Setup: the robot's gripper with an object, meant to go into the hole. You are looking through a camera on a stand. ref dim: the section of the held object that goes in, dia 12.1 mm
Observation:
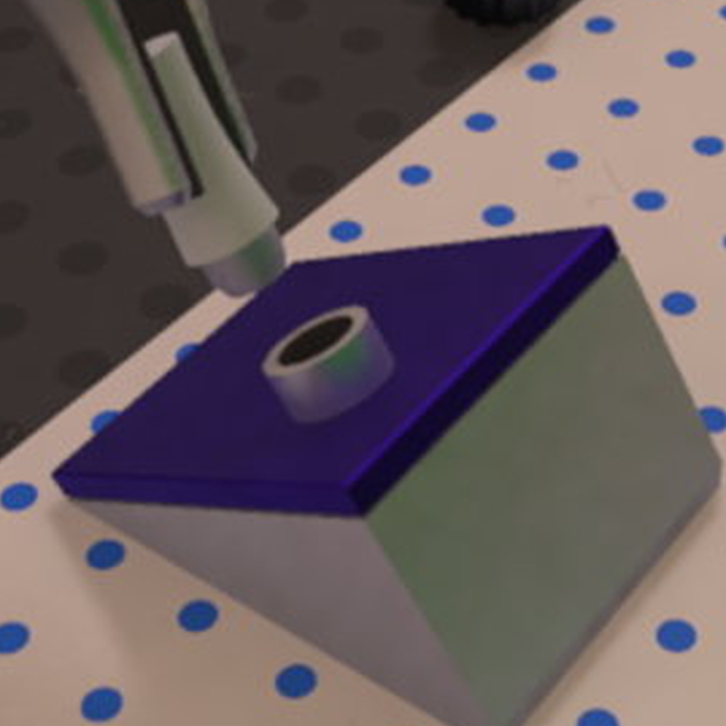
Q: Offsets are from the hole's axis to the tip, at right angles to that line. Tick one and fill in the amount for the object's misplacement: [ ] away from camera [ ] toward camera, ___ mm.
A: Away from camera, 6.1 mm
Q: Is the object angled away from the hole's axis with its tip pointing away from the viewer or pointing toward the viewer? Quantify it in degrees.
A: 0°
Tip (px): x=257, y=280
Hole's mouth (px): x=315, y=340
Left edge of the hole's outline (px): x=277, y=363
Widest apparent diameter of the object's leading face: 64 px
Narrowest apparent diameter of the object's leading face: 18 px
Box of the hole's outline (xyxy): [276, 315, 353, 366]
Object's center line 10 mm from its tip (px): x=222, y=221
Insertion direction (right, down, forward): [0.43, 0.75, 0.50]
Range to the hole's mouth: 24.5 cm
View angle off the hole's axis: 71°
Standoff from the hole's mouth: 10.2 mm
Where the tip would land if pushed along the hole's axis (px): x=292, y=338
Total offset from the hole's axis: 6.7 mm
